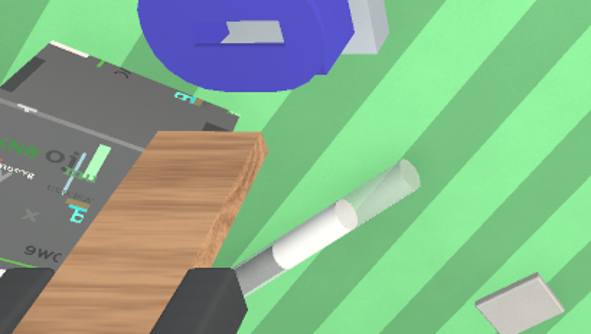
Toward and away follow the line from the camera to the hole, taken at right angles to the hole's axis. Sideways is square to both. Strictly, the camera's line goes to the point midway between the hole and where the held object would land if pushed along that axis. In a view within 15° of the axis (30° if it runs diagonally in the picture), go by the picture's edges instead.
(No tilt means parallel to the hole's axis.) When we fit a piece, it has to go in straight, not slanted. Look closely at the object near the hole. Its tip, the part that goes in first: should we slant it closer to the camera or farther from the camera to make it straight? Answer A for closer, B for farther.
B
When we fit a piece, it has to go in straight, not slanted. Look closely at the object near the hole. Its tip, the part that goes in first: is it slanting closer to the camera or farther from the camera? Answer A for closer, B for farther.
A
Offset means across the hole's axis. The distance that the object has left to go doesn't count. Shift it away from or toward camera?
Toward
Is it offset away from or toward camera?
Away
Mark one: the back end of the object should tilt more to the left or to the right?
left
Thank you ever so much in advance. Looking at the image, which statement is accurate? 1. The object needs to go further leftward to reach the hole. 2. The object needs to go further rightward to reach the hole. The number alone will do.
1
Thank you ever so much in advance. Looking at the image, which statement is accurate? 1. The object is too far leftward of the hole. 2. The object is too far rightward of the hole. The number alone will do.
2
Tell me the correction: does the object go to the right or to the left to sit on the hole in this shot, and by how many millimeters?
To the left, 11.2 millimeters
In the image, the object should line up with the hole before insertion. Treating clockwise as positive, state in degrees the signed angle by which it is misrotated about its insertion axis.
+3°
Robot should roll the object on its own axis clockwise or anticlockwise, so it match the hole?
anticlockwise
